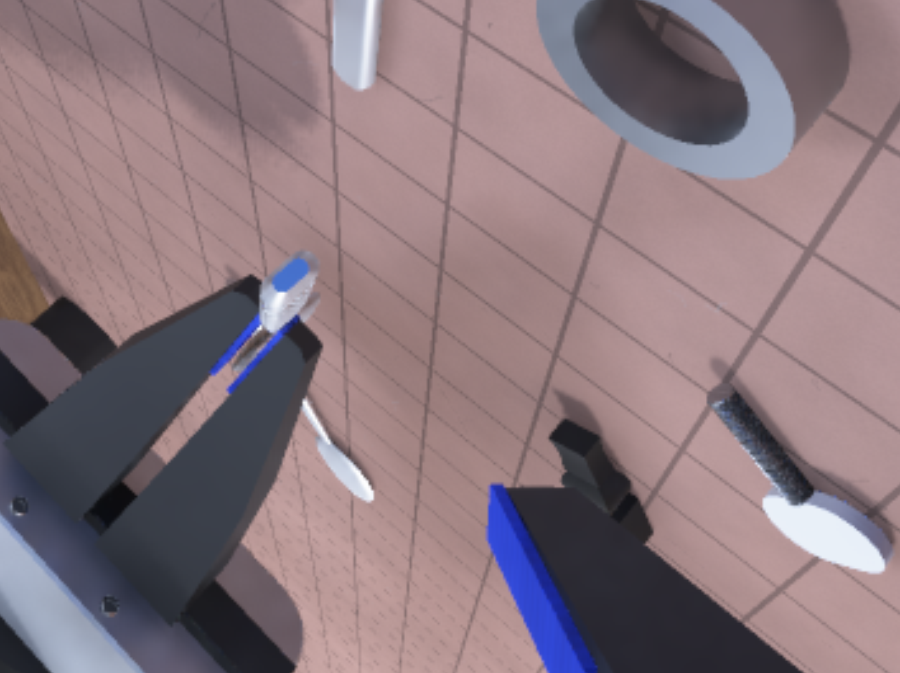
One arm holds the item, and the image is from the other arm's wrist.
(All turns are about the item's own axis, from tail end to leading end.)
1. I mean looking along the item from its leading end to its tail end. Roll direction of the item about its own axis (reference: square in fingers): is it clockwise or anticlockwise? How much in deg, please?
4.1 deg clockwise
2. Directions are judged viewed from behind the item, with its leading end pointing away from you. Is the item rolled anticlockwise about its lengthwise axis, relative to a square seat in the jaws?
yes
